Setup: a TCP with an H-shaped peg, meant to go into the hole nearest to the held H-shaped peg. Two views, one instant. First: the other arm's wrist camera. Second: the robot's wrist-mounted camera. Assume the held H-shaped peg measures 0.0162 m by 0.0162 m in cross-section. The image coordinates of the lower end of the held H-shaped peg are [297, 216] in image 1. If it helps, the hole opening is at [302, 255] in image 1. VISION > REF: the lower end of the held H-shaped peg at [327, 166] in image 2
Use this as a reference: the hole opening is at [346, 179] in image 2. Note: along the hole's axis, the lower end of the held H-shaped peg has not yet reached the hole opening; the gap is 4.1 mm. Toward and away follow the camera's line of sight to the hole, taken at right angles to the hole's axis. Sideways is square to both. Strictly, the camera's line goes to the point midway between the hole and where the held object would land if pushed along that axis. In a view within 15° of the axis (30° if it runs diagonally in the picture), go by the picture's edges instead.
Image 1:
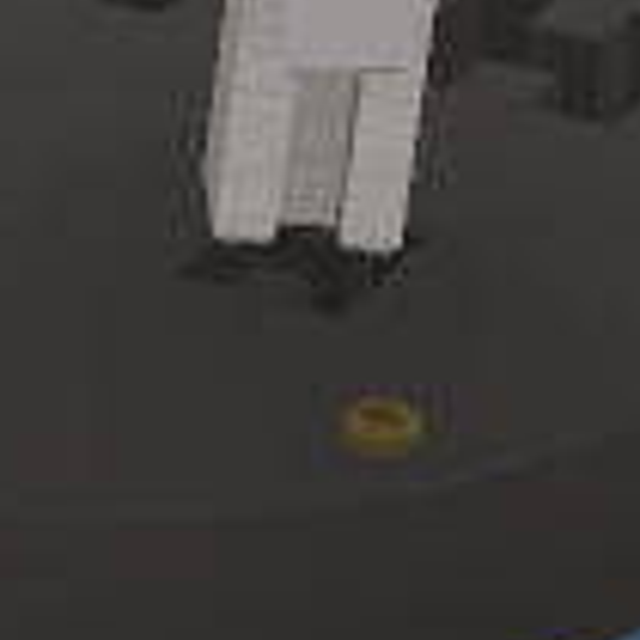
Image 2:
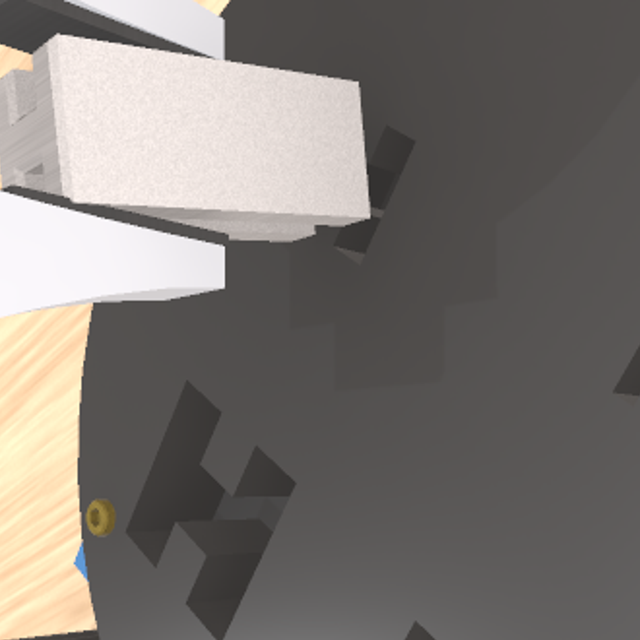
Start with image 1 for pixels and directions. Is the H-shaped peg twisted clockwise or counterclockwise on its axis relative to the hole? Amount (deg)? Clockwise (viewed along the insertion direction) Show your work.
Across its leading end, its midline runs from [215, 209] to [379, 223]
Matched to the hole, that would run from [226, 195] to [370, 238]
So it's rolled about 34° counterclockwise
Final answer: Counterclockwise, 34°
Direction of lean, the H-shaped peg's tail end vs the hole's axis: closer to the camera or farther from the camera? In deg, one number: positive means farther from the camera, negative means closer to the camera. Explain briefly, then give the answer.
If it were straight, the H-shaped peg would be seen about 63° from end-on
It's seen about 71° from end-on
Its tail end leans 71 - 63 = 8° farther from the camera, so its leading end points closer to the camera
Final answer: +8
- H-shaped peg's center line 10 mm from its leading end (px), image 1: [313, 108]
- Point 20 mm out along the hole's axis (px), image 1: [304, 48]
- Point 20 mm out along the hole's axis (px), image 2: [230, 142]
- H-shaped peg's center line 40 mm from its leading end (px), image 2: [26, 138]
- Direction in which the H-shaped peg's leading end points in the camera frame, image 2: [0.78, -0.11, 0.62]
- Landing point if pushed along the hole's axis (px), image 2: [349, 173]
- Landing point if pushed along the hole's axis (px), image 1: [297, 259]
